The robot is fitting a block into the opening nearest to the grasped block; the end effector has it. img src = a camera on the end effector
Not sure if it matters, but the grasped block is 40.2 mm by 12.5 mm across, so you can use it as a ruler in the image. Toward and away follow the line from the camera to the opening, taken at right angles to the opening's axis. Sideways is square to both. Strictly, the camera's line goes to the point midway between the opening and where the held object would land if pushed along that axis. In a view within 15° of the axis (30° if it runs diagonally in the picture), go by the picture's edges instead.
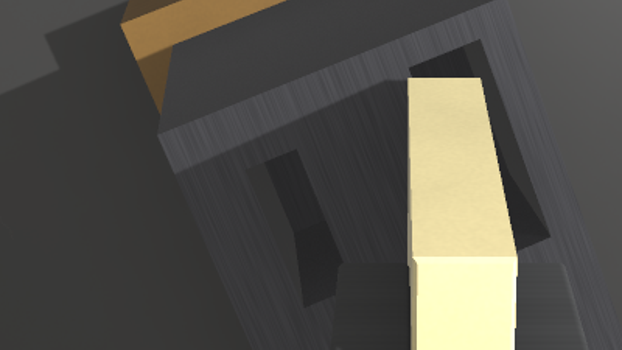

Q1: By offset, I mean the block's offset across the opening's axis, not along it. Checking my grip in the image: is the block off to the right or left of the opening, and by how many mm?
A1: Left, 9 mm
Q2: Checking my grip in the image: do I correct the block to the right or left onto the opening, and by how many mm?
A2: Right, 9 mm
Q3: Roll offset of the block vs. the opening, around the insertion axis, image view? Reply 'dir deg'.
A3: cw 20
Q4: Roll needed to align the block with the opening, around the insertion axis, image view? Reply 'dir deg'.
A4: ccw 20
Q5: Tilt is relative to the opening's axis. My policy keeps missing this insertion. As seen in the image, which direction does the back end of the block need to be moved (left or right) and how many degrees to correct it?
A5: Right, 10 degrees
